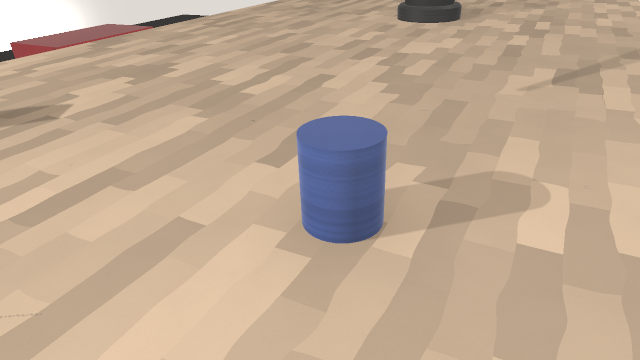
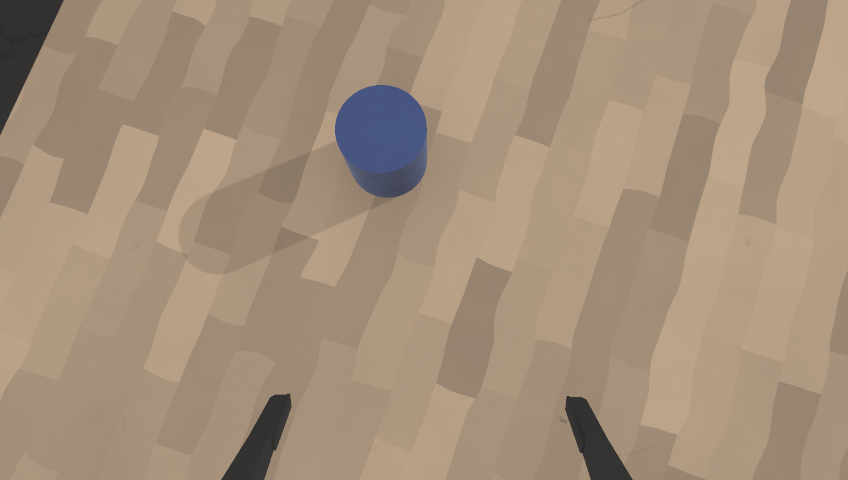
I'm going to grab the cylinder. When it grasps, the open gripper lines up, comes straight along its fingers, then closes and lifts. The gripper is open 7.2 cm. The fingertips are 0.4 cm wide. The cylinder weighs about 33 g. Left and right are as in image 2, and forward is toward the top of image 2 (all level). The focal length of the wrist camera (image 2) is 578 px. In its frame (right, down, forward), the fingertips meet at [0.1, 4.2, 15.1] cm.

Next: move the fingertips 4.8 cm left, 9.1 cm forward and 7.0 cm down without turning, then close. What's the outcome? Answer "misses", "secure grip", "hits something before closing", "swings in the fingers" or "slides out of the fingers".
hits something before closing
